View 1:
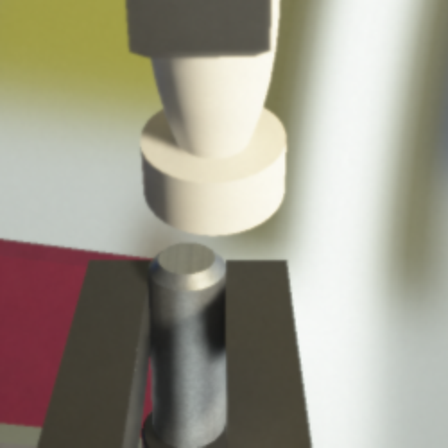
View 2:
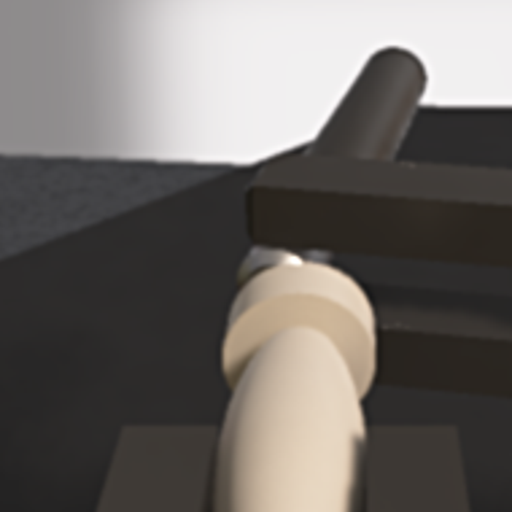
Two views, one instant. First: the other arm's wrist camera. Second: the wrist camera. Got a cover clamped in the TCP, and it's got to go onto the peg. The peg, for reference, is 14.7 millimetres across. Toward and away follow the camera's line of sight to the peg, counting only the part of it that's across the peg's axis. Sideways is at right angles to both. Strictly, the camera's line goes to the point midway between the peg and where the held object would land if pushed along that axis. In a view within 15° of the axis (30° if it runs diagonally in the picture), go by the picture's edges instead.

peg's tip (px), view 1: [186, 257]
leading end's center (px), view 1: [213, 187]
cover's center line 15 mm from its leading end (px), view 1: [212, 112]
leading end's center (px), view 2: [301, 326]
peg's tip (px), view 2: [272, 291]
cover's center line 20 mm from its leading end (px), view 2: [296, 395]
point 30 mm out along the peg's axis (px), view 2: [222, 379]
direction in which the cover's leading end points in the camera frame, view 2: [-0.01, -0.30, 0.95]
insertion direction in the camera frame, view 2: [0.19, -0.29, 0.94]
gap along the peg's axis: 0.0202 m
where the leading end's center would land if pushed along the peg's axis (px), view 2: [328, 271]
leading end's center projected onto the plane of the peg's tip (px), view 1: [214, 291]
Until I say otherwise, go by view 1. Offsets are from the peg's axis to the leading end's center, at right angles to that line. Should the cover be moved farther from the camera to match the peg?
Yes
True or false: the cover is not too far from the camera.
True
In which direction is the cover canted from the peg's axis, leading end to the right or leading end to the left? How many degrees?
right, 1°
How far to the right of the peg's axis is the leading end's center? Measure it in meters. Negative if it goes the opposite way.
0.0048
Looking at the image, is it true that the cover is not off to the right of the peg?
No
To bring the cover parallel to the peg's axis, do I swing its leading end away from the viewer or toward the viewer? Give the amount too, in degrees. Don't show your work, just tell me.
toward, 12°
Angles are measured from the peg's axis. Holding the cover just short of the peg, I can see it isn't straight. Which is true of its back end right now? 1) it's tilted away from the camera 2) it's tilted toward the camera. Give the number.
2
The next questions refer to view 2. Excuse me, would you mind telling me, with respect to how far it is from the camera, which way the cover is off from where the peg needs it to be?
Too near the camera
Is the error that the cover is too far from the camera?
No
